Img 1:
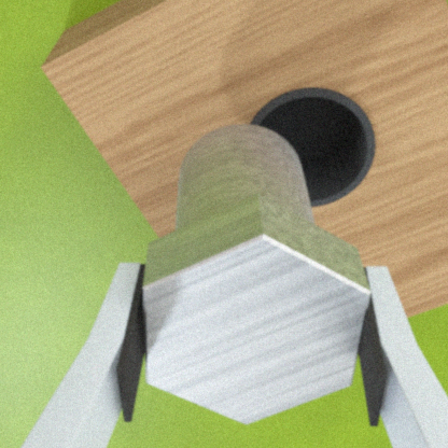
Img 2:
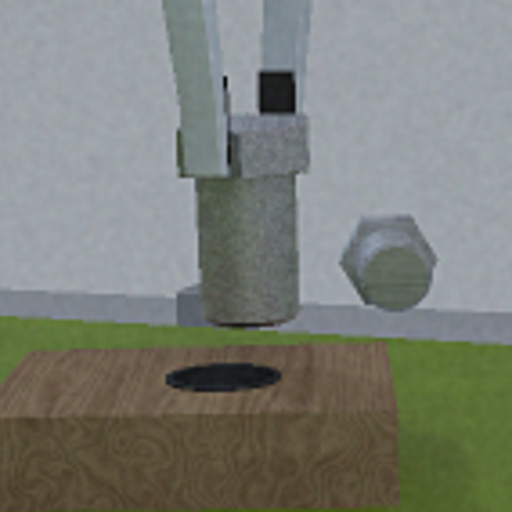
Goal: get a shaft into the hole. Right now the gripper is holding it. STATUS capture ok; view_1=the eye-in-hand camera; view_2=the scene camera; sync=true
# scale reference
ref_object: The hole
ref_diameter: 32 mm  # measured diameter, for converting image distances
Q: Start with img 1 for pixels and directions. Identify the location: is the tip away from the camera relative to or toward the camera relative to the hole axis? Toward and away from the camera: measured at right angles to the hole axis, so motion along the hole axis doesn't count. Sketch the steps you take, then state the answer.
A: Img 1: tip at [240, 177], hole at [309, 151]
Img 2: tip at [250, 317], hole at [222, 375]
Let g be the gap along the axis, d the offset away from img 1's camera, and s the offset to the right in img 1
s ≈ -18.5 mm
In img 1 it looks 3.7 mm out along the axis: 0.47 g + 0.88 d + 0.09 s = 3.7
In img 2 it looks 17.9 mm out along the axis: 0.98 g + 0.09 d - 0.19 s = 17.9
Solving: g = 14.8 mm, d = -1.8 mm
Answer: toward
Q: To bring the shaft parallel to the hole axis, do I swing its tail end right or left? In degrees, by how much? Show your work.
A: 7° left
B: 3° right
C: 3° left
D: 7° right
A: Tip at [240, 177]
50 mm back along its center line: [250, 299]
If it were straight, that would be at [238, 303]
The difference has a component of 12.8 px right
At about 5.03 px/mm, that's 12.8 / 5.03 = 2.5 mm
Its tail end leans asin(2.5 / 50) = 3° that way, so its tip points left
Answer: C
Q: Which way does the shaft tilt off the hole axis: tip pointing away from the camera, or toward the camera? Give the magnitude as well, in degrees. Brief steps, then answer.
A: If it were straight, the shaft would be seen about 30° from end-on
It's seen about 29° from end-on
Its tail end leans 30 - 29 = 1° toward the camera, so its tip points away from the camera
Answer: 1° away
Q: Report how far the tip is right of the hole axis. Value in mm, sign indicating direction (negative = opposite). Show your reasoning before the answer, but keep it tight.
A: Tip at [240, 177], hole at [309, 151]
Gap along the axis ≈ 14.8 mm
Pushed straight in, it lands at [241, 150]
Its miss has a component of 67.9 px left
Scale that way ≈ 3.66 px/mm
Offset = 67.9 / 3.66 = 18.6 mm
Answer: -18.6
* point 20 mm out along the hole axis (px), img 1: [314, 189]
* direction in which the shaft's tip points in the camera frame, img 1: [-0.04, -0.57, 0.82]
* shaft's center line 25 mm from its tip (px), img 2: [247, 240]
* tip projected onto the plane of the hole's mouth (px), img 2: [252, 363]
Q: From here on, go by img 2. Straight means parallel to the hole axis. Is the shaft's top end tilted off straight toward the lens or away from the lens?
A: Toward the lens, 3 degrees.
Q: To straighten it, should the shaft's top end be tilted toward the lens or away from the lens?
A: Away from the lens, 3 degrees.
